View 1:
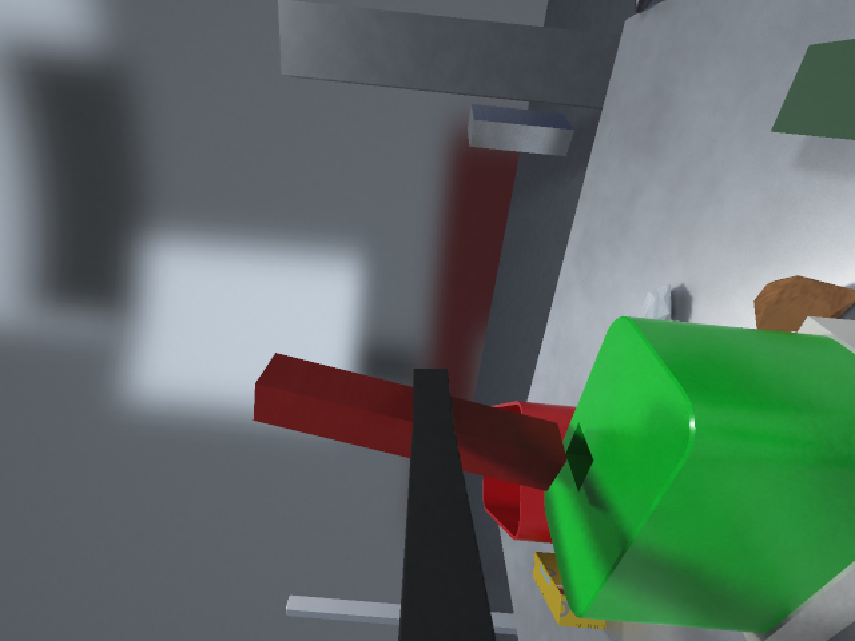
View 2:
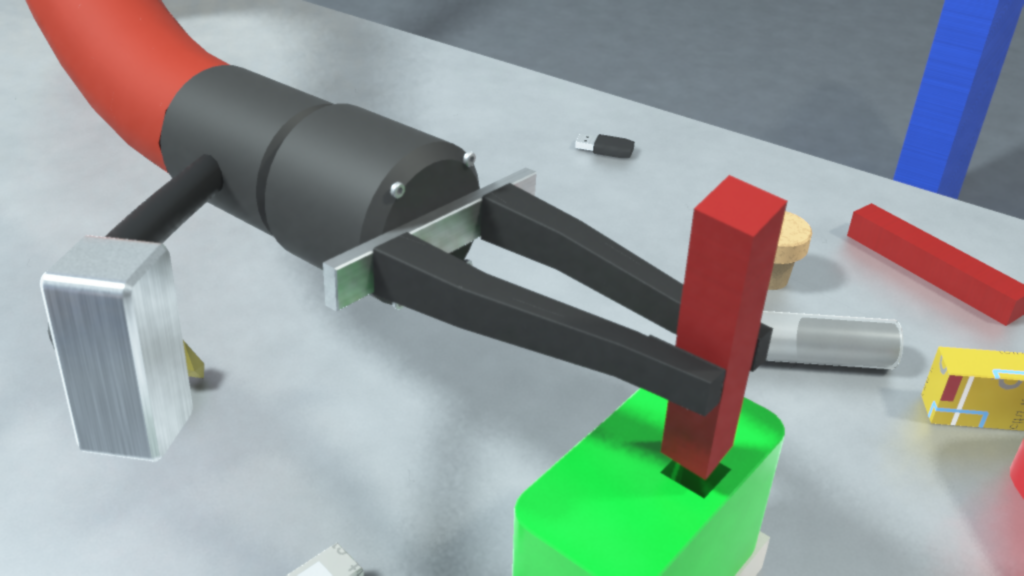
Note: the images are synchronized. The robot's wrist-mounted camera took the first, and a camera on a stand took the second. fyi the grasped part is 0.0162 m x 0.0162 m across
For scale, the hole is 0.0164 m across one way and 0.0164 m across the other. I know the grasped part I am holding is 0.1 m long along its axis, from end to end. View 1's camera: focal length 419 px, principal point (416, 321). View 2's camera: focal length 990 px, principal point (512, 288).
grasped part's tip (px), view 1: (552, 456)
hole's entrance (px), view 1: (578, 456)
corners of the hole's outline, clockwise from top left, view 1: (578, 422), (593, 460), (578, 492), (565, 453)
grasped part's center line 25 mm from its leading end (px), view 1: (481, 439)
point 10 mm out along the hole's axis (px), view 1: (549, 454)
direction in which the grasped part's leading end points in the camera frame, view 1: [0.97, 0.25, 0.04]
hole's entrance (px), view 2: (695, 470)
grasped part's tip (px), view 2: (696, 448)
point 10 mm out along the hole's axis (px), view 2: (700, 448)
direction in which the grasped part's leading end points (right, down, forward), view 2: [0.03, 0.70, 0.71]
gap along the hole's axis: 9 mm
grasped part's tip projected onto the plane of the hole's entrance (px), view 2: (693, 469)
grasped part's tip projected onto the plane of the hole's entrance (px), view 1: (579, 458)

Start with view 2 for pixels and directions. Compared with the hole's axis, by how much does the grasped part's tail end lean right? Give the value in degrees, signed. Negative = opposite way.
-0.3

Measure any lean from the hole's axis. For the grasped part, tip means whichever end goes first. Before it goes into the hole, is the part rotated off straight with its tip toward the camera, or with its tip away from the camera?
It's rotated with its tip away from the camera.

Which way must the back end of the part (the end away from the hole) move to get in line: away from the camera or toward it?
Away from the camera

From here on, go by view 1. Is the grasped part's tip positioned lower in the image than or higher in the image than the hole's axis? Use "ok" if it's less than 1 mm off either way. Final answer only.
ok

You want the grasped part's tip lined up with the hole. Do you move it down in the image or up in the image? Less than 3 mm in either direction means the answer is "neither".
neither
